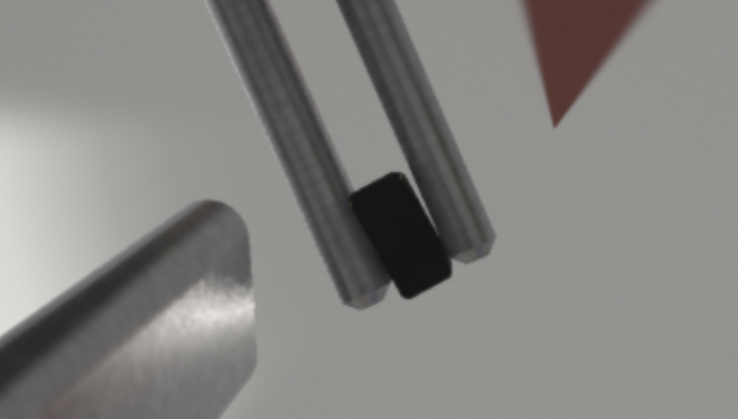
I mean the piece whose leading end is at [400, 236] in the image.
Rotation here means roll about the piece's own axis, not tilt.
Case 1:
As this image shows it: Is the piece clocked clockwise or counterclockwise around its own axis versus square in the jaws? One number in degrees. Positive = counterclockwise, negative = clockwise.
5
